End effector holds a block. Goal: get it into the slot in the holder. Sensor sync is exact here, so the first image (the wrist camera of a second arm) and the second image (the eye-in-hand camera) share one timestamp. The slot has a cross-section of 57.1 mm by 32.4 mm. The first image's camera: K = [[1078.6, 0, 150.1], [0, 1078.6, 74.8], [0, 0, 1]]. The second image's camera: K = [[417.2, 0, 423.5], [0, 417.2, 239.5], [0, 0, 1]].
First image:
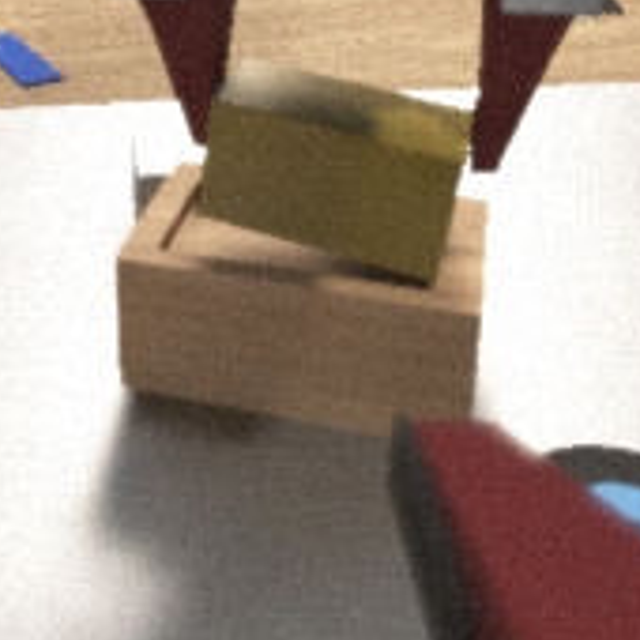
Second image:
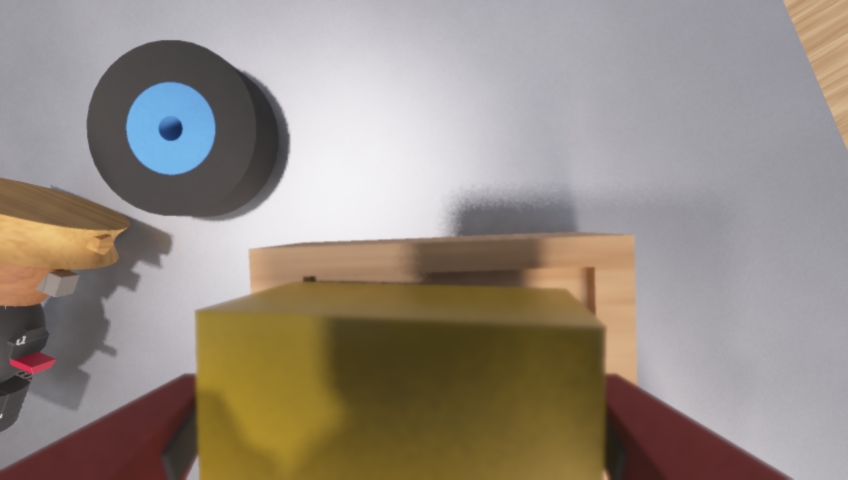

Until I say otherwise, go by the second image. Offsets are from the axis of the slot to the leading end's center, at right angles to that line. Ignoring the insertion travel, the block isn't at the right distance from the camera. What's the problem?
It's too close to the camera.
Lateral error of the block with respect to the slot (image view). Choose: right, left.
Left
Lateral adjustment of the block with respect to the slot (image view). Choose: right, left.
Right
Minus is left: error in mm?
-5.2 mm
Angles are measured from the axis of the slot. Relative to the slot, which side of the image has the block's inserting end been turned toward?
Right
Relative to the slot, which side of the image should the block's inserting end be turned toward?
Left
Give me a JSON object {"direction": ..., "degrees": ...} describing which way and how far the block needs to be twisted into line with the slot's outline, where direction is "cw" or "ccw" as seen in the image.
{"direction": "ccw", "degrees": 2}
